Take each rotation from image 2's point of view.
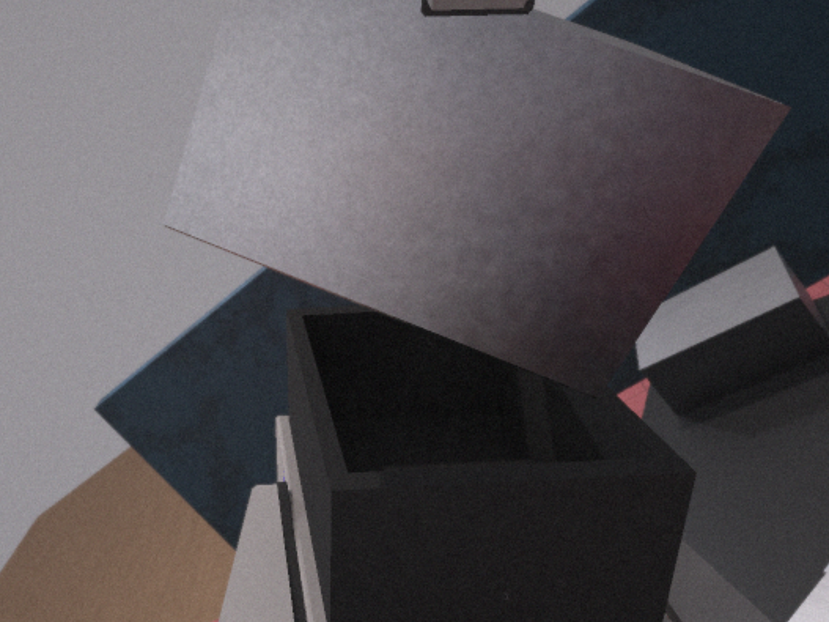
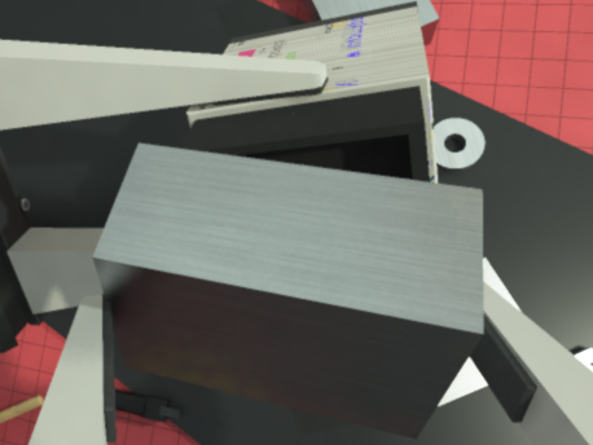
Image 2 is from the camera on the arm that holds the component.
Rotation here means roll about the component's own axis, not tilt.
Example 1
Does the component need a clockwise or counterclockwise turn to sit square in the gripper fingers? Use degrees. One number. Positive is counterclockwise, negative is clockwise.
-6
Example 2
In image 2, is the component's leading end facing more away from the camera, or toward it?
Away
